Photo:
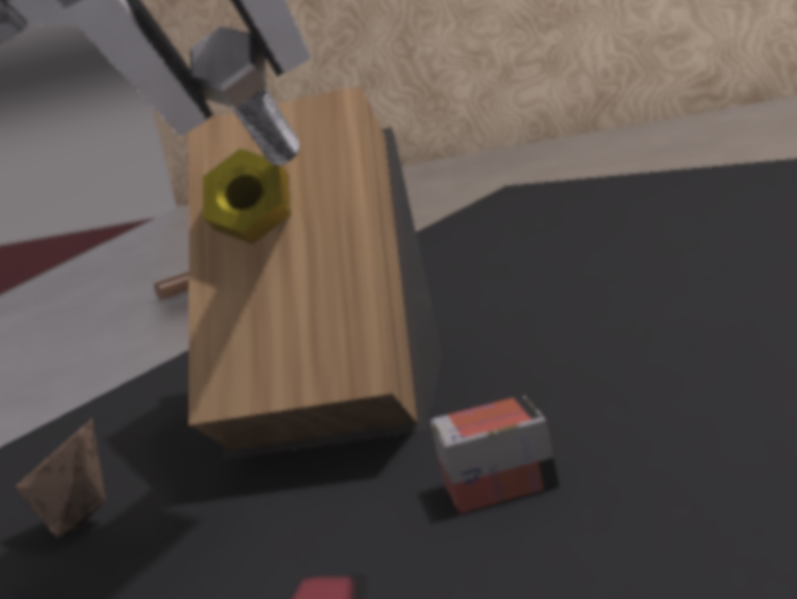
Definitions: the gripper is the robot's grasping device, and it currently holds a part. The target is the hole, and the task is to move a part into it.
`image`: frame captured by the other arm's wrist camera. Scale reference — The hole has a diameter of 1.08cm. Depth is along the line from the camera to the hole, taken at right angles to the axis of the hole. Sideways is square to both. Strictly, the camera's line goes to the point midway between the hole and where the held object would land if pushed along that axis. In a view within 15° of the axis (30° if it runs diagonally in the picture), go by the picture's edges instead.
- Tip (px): [282, 149]
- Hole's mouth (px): [241, 189]
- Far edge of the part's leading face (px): [273, 137]
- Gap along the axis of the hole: 4 mm
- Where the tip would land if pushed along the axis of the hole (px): [287, 156]
